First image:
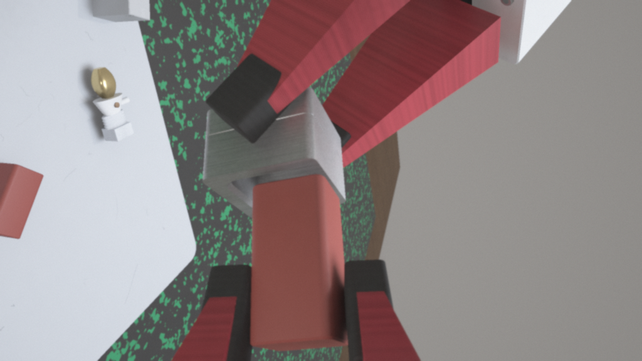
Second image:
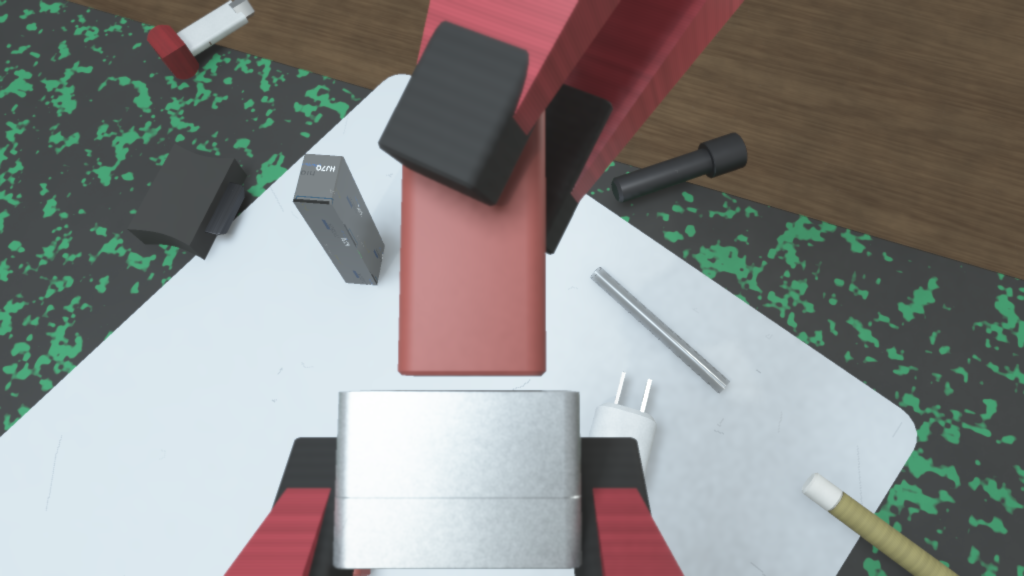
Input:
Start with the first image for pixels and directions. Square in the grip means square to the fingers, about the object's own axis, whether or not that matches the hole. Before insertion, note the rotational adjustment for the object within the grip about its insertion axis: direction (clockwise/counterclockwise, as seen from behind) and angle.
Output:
Clockwise, 15.0°
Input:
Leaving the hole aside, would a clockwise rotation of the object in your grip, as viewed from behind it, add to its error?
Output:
No
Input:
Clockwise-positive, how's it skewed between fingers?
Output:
-15.0°
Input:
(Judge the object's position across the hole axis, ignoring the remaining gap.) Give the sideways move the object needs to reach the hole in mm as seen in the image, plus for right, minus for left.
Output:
-6 mm
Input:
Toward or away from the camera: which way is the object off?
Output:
Toward the camera
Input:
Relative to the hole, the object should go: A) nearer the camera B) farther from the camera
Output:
B
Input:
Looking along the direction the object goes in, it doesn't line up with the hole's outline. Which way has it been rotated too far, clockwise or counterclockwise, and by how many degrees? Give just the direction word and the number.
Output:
clockwise 1.7
